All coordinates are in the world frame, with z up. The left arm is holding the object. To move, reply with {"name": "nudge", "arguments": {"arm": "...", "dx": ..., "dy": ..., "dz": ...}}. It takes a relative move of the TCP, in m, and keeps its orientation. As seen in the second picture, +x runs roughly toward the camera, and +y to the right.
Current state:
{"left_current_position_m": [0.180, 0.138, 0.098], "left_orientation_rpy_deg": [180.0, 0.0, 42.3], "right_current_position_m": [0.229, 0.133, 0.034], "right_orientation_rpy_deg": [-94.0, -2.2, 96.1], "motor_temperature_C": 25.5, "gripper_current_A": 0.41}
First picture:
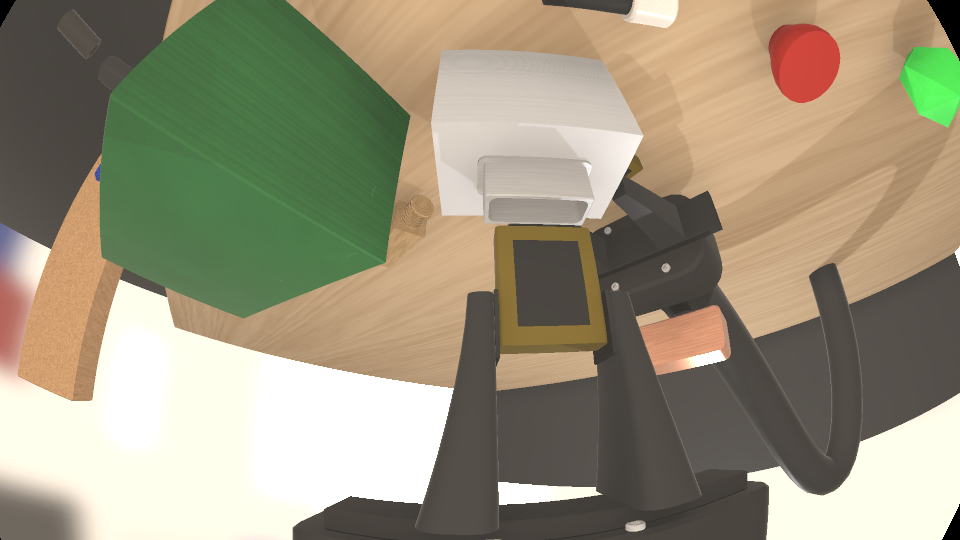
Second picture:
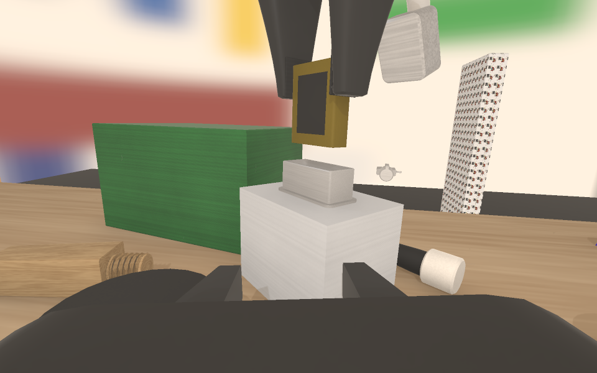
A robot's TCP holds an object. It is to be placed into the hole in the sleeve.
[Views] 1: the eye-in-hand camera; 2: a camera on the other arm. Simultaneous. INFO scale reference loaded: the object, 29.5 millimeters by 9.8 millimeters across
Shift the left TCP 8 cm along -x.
{"name": "nudge", "arguments": {"arm": "left", "dx": -0.080, "dy": 0.000, "dz": 0.000}}
